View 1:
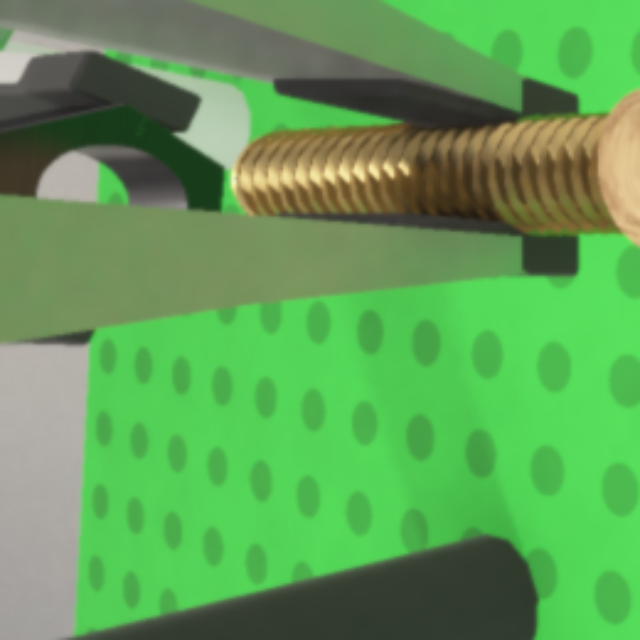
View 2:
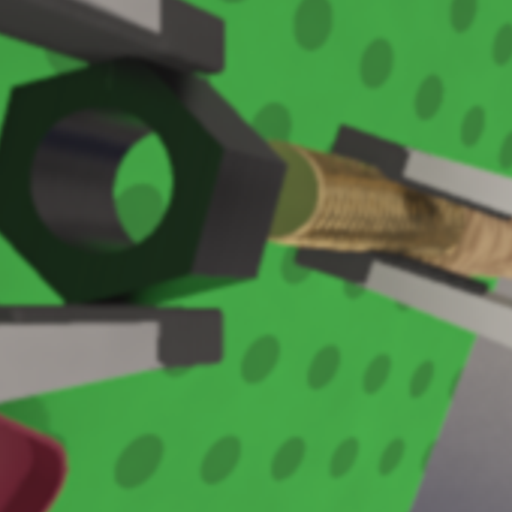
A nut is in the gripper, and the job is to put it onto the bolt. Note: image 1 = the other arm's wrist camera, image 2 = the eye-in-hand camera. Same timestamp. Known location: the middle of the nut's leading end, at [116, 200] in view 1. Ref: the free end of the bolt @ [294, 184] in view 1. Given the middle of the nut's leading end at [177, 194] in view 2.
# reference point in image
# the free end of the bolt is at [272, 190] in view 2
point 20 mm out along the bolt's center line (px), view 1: [195, 187]
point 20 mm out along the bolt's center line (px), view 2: [193, 175]

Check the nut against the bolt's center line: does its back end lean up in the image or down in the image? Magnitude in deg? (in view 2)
0°

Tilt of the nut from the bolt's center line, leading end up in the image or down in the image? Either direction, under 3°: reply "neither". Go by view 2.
neither
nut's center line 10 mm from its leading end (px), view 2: [122, 184]
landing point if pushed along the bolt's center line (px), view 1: [258, 196]
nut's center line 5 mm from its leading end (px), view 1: [94, 200]
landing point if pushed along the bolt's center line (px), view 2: [294, 213]

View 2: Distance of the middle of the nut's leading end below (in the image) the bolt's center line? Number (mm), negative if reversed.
3

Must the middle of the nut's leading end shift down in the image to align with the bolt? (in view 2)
no

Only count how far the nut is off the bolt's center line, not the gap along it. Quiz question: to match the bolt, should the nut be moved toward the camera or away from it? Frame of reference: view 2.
Away from it

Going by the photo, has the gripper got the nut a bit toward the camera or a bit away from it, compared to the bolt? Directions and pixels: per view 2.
A bit toward the camera, 4 mm.
